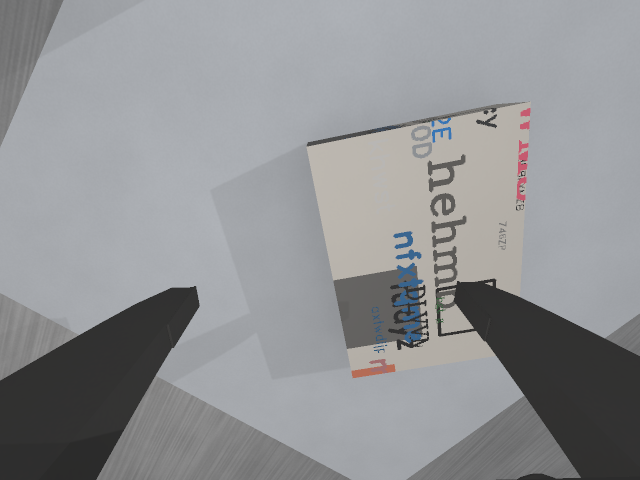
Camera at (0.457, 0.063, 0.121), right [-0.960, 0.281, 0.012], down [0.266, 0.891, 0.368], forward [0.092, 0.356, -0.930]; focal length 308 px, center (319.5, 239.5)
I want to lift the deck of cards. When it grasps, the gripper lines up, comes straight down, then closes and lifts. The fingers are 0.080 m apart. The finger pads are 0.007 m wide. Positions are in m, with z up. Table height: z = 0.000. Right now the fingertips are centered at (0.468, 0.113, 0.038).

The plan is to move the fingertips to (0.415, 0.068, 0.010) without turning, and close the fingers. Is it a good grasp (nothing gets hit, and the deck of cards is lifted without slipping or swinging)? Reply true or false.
false
